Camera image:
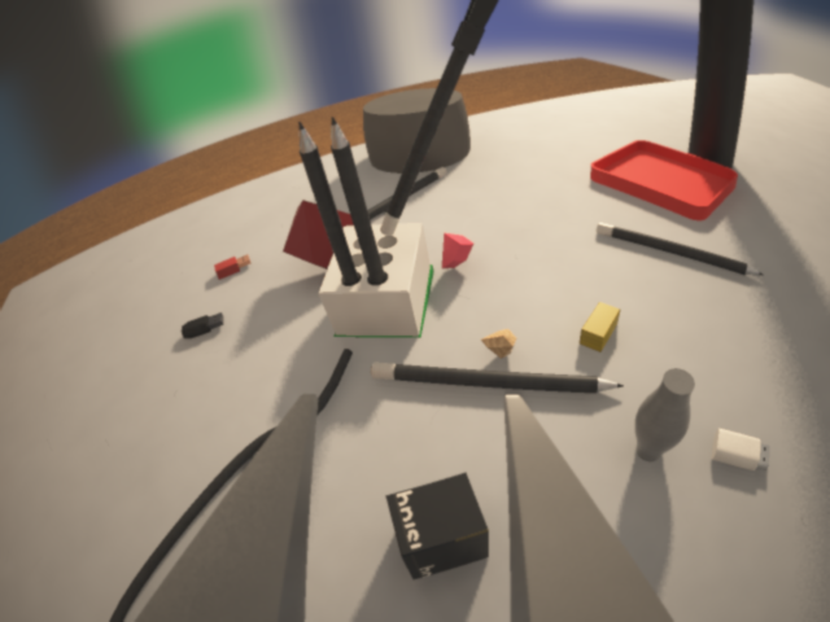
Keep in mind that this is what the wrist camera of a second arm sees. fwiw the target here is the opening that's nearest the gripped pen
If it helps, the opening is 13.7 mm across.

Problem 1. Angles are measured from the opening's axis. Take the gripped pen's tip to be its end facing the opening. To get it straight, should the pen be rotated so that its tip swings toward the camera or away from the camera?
Away from the camera
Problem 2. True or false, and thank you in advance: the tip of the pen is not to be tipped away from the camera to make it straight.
False
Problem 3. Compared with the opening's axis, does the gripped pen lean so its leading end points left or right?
left
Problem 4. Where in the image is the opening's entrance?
(387, 241)
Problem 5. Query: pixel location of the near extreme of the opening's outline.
(388, 248)
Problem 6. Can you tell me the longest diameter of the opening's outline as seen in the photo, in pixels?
21
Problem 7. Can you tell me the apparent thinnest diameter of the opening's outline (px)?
12
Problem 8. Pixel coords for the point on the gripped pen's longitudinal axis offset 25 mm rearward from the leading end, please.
(399, 200)
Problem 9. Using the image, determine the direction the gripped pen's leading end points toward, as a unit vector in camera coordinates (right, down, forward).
[-0.36, 0.75, 0.56]
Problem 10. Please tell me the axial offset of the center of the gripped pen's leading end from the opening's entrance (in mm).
7.7
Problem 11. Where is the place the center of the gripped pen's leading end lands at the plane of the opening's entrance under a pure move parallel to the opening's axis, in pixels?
(388, 241)
